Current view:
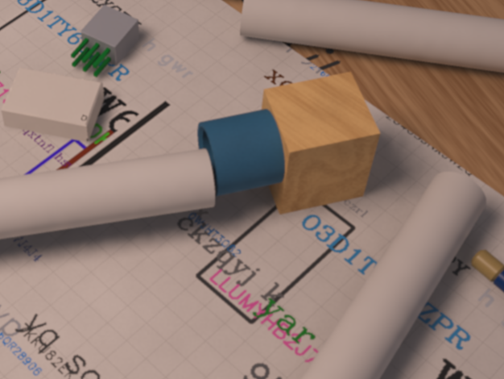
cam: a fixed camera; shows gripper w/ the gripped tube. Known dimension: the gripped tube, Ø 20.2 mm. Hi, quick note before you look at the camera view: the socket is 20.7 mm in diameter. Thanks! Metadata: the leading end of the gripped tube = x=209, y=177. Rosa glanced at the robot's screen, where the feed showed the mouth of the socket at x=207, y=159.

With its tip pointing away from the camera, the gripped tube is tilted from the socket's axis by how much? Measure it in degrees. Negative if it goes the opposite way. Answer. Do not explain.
-3
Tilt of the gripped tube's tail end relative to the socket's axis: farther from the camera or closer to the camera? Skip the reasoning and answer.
farther
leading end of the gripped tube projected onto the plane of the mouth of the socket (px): x=211, y=177
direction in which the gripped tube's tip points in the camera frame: [0.99, -0.15, 0.09]
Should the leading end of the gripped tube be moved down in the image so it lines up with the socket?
no
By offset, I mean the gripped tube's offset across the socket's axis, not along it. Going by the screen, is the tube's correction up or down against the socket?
The correction is up on the screen.
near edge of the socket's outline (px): x=213, y=157
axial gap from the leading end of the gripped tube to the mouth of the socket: 0.09 cm
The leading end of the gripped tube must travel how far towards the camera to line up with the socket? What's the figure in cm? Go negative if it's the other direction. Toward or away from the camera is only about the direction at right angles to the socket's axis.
-0.11
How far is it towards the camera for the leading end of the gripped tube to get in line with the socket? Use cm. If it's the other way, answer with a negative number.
-0.11
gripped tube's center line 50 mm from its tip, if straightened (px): x=65, y=207
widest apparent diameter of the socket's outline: 60 px
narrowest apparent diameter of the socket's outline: 11 px
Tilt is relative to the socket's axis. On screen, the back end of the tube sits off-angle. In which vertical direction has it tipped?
Up
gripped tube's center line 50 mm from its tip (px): x=64, y=199
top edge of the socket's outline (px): x=201, y=129
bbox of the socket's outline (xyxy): [199, 129, 215, 188]
